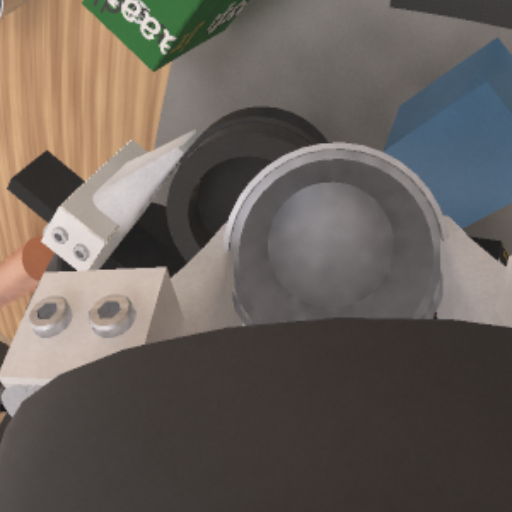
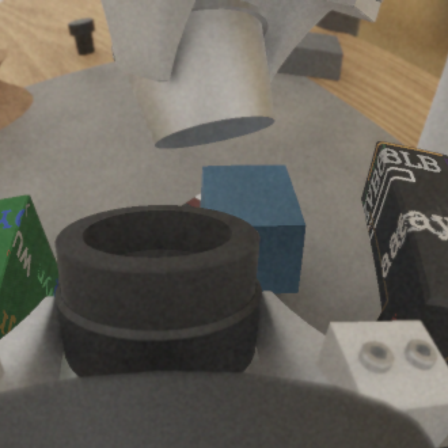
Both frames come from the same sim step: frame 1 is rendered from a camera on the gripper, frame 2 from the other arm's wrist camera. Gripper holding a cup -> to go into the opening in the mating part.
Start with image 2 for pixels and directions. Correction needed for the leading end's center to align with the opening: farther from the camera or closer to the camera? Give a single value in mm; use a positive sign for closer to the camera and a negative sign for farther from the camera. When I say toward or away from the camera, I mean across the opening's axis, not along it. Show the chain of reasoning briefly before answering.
Image 2: leading end at (214, 133), opening at (157, 229)
Image 1: leading end at (331, 245), opening at (249, 218)
Let g be the gap along the axis, d the offset away from image 2's camera, and s the offset to the right in image 2
s ≈ 12.7 mm
In image 2 it looks 23.1 mm out along the axis: 0.95 g + 0.31 d - 0.02 s = 23.1
In image 1 it looks -0.5 mm out along the axis: 0.4 g - 0.83 d + 0.38 s = -0.5
Solving: g = 19.4 mm, d = 15.8 mm
Answer: 15.8
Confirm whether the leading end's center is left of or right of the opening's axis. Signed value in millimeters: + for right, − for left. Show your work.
Leading end at (214, 133), opening at (157, 229)
Gap along the axis ≈ 19.4 mm
Pushed straight in, it lands at (212, 210)
Its miss has a component of 55.3 px right
Scale that way ≈ 4.36 px/mm
Offset = 55.3 / 4.36 = 12.7 mm
Answer: 12.7
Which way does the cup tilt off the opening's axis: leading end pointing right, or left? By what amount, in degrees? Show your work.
Leading end at (214, 133)
20 mm back along its center line: (195, 57)
If it were straight, that would be at (215, 50)
The difference has a component of 19.7 px left
At about 4.32 px/mm, that's 19.7 / 4.32 = 4.6 mm
Its back end leans asin(4.6 / 20) = 13° that way, so its leading end points right
Answer: Right, 13°
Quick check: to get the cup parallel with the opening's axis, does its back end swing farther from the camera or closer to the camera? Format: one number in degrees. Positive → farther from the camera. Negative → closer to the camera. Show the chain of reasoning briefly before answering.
If it were straight, the cup would be seen about 85° from end-on
It's seen about 100° from end-on
Its back end leans 100 - 85 = 15° farther from the camera, so its leading end points closer to the camera
Answer: -15
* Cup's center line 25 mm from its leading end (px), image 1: (337, 258)
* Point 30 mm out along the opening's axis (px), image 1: (229, 275)
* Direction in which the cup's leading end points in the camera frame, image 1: [-0.09, -0.15, 0.99]
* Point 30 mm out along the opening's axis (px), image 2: (154, 87)
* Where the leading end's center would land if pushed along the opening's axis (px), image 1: (330, 211)
